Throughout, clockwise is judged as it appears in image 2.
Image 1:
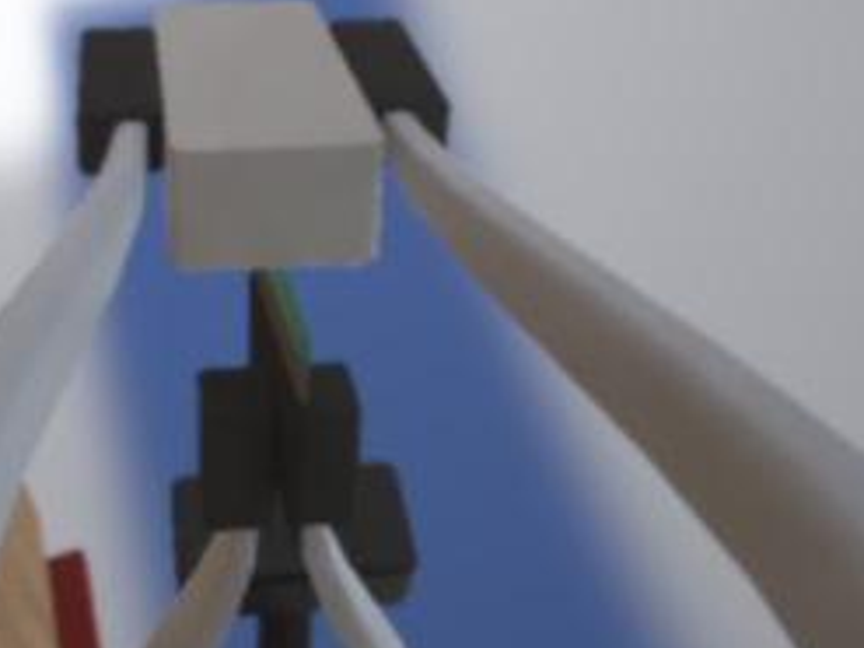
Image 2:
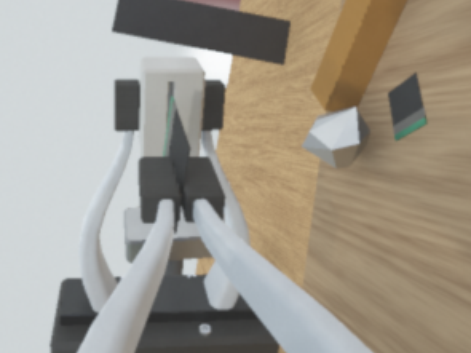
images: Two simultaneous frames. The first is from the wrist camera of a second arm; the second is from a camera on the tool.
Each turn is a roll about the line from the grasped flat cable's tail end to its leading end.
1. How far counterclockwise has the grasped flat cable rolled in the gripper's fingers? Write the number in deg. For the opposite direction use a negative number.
-5.1
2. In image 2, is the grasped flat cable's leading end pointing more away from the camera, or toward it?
away
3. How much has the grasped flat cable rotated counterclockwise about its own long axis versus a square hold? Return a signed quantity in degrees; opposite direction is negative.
-5.1
